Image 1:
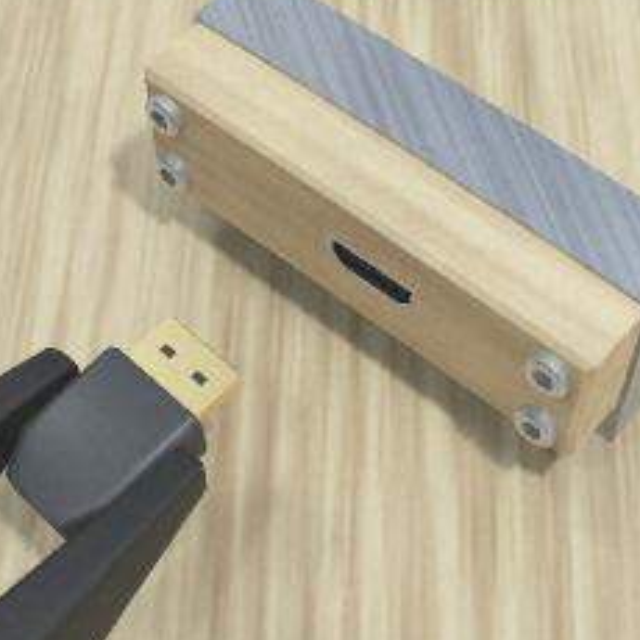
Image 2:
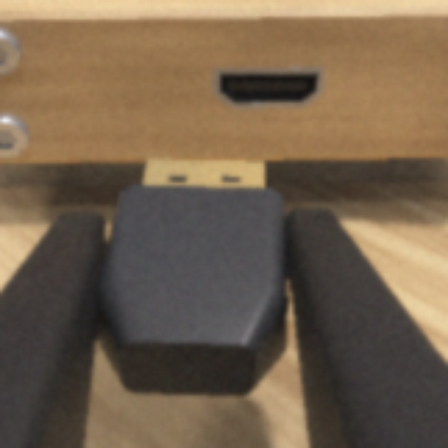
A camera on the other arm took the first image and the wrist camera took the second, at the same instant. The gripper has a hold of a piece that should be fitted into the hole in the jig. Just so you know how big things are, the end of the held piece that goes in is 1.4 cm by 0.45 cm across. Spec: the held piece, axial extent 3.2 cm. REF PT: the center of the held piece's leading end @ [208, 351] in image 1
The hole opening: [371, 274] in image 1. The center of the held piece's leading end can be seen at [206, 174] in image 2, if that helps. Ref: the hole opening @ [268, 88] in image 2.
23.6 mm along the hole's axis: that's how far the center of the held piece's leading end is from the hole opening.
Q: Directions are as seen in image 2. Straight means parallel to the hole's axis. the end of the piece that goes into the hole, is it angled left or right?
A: right
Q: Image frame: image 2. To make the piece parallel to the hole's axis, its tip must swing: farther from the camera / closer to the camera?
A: Farther
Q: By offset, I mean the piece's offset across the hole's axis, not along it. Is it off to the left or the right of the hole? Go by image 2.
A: left
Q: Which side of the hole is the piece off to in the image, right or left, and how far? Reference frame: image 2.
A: Left, 9.4 mm
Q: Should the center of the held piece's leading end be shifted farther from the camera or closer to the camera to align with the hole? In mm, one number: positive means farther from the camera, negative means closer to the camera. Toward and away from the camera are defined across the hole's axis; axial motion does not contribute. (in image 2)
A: -0.4
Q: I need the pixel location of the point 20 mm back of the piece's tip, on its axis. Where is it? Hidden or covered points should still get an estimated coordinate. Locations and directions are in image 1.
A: [102, 450]
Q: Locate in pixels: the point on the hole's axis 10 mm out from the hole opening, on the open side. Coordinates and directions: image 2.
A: [274, 117]
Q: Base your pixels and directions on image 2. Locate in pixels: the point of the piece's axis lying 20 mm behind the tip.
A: [195, 284]
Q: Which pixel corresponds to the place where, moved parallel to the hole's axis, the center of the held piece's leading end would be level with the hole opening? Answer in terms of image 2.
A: [204, 96]
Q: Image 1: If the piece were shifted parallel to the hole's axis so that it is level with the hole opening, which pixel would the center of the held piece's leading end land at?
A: [320, 245]
